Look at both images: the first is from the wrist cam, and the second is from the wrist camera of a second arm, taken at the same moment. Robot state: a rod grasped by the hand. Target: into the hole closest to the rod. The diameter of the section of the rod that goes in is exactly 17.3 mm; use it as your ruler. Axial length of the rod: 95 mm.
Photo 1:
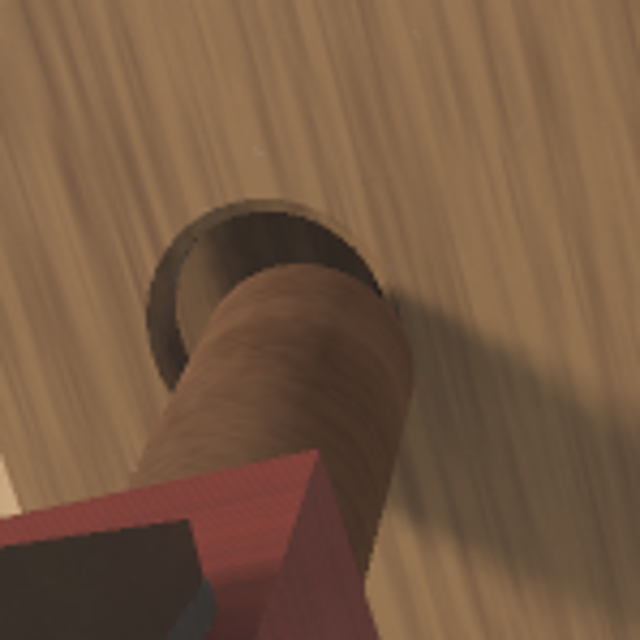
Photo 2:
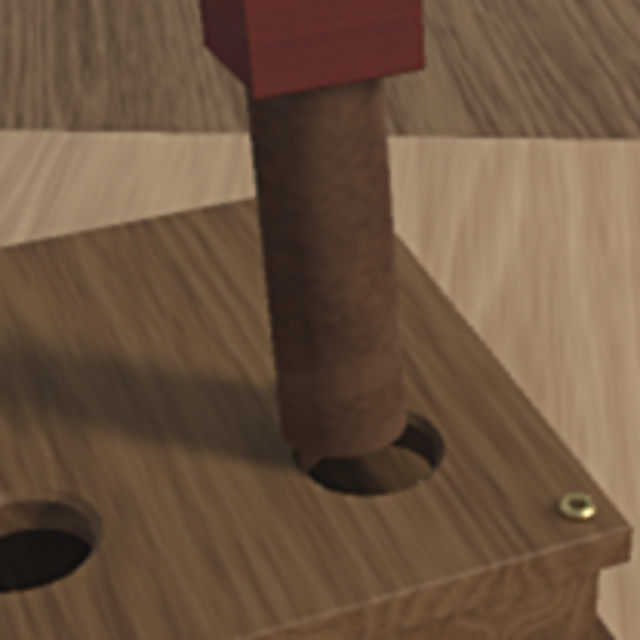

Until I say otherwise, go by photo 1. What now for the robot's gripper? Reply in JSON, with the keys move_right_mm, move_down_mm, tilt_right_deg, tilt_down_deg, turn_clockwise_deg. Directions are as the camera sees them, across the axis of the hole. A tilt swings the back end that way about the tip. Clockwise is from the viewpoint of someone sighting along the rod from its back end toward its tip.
{"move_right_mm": -3.1, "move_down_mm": -2.6, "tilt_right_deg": -1, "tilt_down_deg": -6, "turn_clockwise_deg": 0}
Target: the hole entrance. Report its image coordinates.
(274, 329)
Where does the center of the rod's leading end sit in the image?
(309, 368)
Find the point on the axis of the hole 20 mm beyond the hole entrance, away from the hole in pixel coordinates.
(230, 386)
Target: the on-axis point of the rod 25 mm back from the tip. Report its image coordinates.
(266, 480)
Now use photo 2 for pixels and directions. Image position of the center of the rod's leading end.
(343, 424)
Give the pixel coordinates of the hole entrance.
(368, 448)
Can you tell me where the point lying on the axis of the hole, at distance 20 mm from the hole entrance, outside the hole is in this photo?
(364, 327)
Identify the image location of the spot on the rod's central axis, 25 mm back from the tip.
(329, 260)
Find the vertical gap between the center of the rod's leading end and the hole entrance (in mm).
2.8
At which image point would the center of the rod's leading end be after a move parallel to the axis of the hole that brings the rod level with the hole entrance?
(344, 440)
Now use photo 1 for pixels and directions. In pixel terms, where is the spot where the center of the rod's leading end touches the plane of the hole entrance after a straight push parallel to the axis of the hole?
(314, 361)
